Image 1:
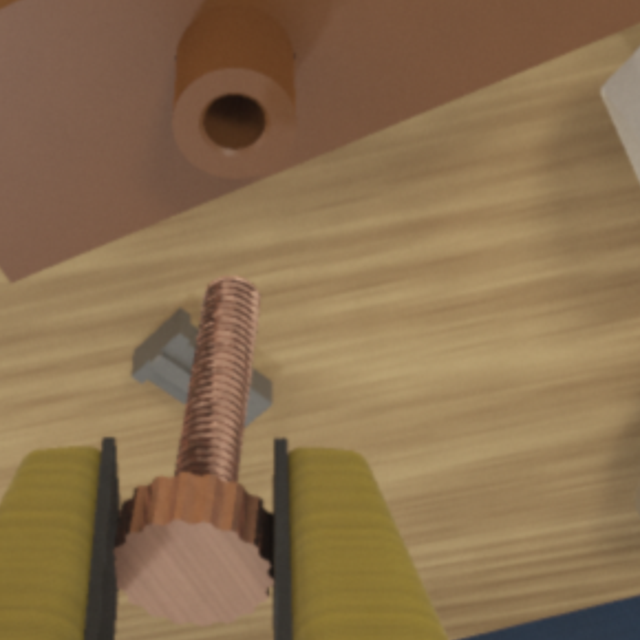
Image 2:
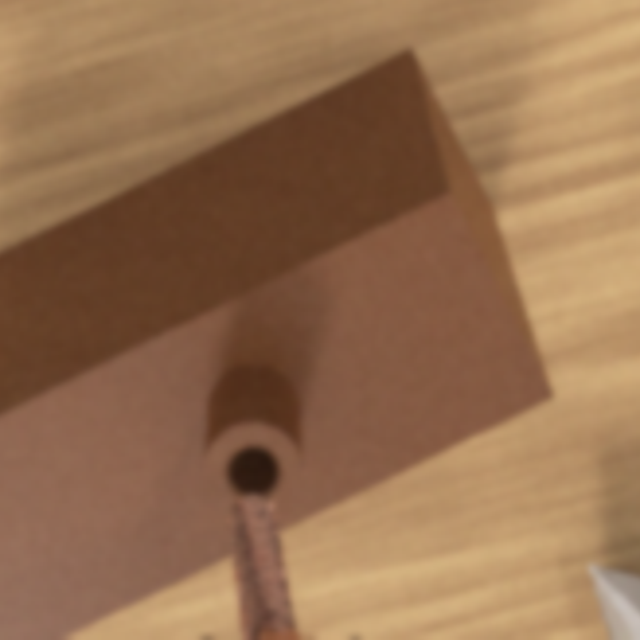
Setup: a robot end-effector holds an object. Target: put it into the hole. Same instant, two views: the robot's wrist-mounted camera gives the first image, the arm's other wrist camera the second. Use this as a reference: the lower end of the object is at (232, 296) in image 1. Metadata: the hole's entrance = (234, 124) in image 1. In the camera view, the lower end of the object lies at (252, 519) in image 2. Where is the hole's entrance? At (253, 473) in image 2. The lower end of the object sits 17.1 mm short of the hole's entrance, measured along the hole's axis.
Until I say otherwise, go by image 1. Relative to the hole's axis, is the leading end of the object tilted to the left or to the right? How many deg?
5 deg right
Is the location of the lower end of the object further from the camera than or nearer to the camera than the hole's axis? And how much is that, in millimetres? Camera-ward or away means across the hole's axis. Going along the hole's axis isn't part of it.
6 mm further
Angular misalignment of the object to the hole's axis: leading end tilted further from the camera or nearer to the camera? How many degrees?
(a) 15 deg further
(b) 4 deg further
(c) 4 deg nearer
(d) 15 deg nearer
c
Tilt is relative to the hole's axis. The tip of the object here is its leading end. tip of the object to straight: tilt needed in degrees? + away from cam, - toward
+4°
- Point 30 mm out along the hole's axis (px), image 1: (232, 330)
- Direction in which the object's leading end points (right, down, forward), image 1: [0.09, -0.76, 0.65]
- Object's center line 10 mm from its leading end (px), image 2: (261, 582)
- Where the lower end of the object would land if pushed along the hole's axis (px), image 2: (253, 416)
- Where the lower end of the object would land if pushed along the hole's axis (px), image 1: (233, 185)
